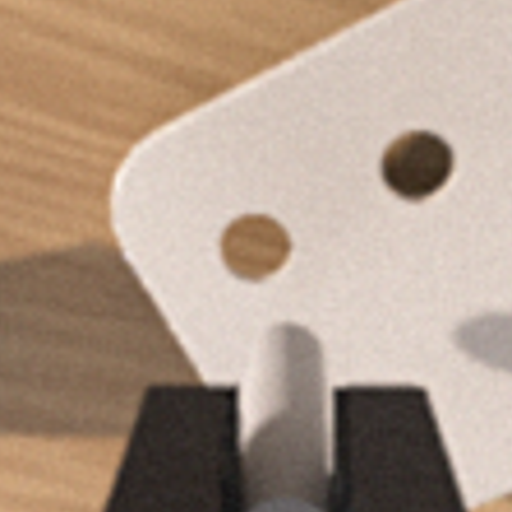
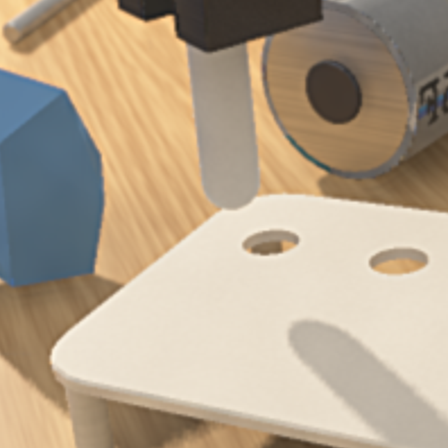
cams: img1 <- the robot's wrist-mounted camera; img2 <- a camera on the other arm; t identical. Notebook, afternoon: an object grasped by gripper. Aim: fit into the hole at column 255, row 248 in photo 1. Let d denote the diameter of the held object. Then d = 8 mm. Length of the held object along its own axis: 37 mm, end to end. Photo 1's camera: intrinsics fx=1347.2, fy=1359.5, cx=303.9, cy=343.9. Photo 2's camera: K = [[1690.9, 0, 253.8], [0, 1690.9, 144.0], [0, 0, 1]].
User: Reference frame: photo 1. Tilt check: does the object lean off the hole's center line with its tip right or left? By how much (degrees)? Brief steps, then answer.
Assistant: Tip at (287, 344)
30 mm back along its center line: (285, 493)
If it were straight, that would be at (276, 495)
The difference has a component of 9.5 px right
At about 11.57 px/mm, that's 9.5 / 11.57 = 0.8 mm
Its back end leans asin(0.8 / 30) = 2° that way, so its tip points left
Answer: left, 2°
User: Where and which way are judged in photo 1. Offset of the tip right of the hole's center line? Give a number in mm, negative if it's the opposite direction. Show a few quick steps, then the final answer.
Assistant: Tip at (287, 344), hole at (255, 248)
Gap along the axis ≈ 9.1 mm
Pushed straight in, it lands at (289, 309)
Its miss has a component of 40.3 px right
Scale that way ≈ 8.97 px/mm
Offset = 40.3 / 8.97 = 4.5 mm
Answer: 4.5
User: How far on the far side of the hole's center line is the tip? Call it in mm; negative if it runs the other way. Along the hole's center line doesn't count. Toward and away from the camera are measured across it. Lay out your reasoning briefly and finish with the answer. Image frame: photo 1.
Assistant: Photo 1: tip at (287, 344), hole at (255, 248)
Photo 2: tip at (233, 207), hole at (270, 242)
Let g be the gap along the axis, d the offset away from photo 1's camera, and s the offset to the right in photo 1
s ≈ 4.5 mm
In photo 1 it looks 9.5 mm out along the axis: 0.37 g + 0.93 d - 0.04 s = 9.5
In photo 2 it looks 5.3 mm out along the axis: 0.9 g - 0.17 d - 0.39 s = 5.3
Solving: g = 9.1 mm, d = 6.8 mm
Answer: 6.8
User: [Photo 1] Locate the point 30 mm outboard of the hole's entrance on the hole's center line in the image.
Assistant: (238, 371)
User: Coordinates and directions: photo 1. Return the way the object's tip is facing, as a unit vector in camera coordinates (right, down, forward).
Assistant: [-0.01, -0.43, 0.90]
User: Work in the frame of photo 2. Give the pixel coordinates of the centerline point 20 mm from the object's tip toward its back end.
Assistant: (219, 68)
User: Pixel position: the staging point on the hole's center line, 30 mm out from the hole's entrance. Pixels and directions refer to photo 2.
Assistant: (247, 40)
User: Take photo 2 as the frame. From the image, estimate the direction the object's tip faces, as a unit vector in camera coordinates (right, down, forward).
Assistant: [0.09, 0.92, 0.39]
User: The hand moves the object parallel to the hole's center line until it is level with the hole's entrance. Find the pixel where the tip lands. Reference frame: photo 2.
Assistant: (241, 267)
